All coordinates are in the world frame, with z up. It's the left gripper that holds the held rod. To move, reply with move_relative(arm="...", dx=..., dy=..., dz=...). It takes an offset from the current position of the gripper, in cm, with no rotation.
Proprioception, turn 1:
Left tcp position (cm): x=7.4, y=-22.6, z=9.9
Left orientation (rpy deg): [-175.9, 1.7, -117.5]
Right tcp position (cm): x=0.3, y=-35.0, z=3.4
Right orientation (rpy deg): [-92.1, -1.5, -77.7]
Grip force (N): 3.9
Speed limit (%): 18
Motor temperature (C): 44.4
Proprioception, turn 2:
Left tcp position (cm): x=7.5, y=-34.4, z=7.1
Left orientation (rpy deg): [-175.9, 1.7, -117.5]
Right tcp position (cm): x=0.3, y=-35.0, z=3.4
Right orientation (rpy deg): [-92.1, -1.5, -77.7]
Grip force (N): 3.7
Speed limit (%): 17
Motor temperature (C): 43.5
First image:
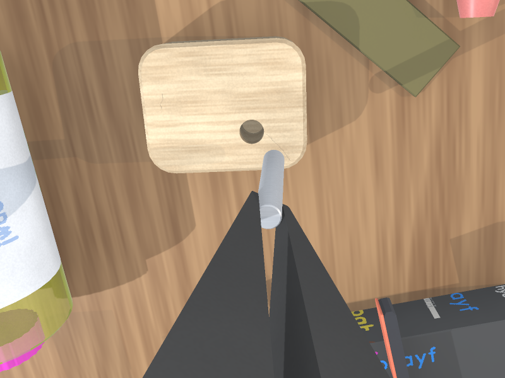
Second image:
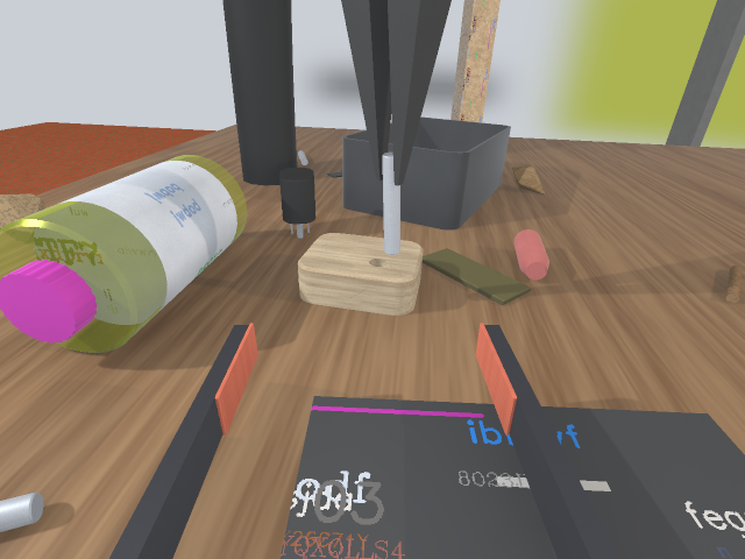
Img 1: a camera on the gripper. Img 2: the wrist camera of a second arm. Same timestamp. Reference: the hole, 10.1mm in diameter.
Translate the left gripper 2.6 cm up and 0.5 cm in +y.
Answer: move_relative(arm="left", dx=0.0, dy=0.5, dz=2.6)
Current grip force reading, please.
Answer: 3.7 N
